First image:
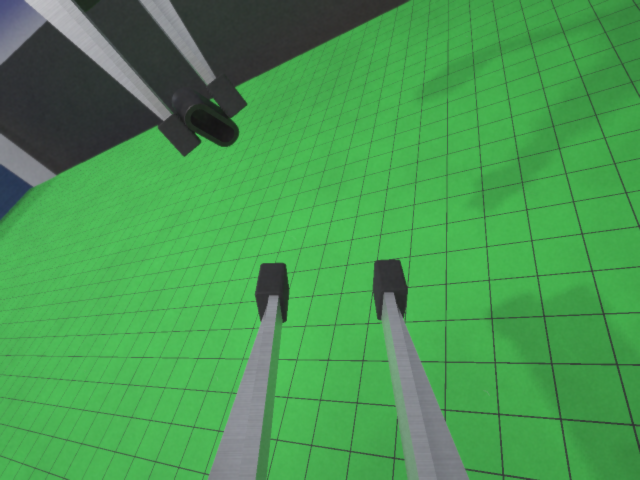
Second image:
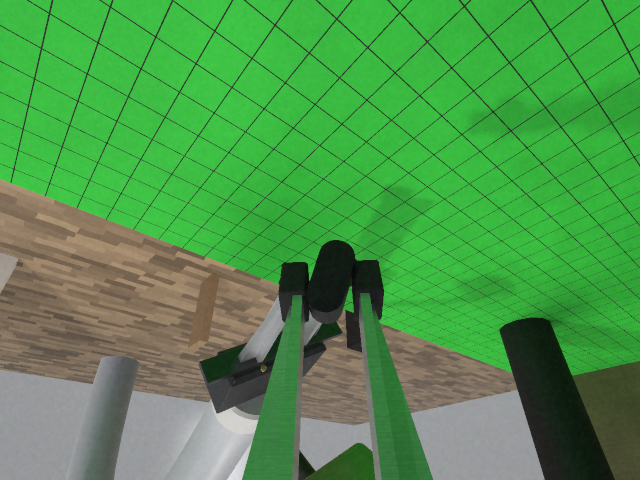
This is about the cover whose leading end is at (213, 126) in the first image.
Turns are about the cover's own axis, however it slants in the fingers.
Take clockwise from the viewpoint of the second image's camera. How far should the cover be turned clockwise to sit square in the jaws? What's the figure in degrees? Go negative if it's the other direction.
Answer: -18
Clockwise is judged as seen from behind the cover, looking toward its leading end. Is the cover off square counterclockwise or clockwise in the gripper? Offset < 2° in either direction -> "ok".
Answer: Clockwise
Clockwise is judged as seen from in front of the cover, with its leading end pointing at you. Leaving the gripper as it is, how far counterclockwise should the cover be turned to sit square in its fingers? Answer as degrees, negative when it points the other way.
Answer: -18
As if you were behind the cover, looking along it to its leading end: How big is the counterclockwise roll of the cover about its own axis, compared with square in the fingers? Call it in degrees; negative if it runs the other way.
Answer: -18
